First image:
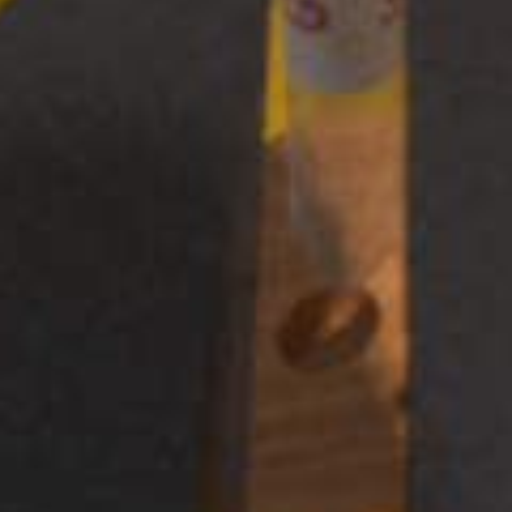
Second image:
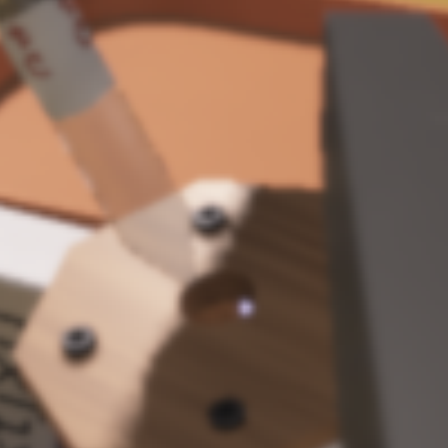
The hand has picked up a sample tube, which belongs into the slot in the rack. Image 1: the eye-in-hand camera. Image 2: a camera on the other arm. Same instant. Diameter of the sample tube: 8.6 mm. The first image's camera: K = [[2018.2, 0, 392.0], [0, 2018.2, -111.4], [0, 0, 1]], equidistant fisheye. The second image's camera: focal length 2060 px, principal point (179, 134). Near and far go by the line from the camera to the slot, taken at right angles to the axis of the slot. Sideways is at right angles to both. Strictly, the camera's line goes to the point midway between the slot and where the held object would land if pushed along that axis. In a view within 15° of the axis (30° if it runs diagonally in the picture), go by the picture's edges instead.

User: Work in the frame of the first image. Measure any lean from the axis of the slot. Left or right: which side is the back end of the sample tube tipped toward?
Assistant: Right
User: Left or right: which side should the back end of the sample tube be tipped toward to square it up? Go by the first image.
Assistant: Left
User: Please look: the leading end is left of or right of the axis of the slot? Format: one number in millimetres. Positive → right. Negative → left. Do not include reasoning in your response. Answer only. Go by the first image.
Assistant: +2.9
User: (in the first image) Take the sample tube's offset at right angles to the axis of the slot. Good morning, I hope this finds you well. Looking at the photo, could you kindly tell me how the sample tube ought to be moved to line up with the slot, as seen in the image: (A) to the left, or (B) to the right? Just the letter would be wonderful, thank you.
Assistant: A
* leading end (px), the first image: (348, 291)
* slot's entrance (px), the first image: (328, 327)
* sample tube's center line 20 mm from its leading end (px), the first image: (344, 113)
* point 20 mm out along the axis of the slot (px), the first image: (233, 168)
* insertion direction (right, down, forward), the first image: [0.34, 0.74, 0.58]
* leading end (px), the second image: (187, 279)
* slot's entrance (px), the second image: (216, 297)
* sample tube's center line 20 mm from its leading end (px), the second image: (106, 140)
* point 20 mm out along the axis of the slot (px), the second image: (182, 165)
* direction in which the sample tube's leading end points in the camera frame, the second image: [0.45, 0.80, 0.39]
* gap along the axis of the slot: 2.6 mm
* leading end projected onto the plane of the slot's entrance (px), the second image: (192, 296)
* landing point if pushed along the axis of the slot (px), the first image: (359, 310)
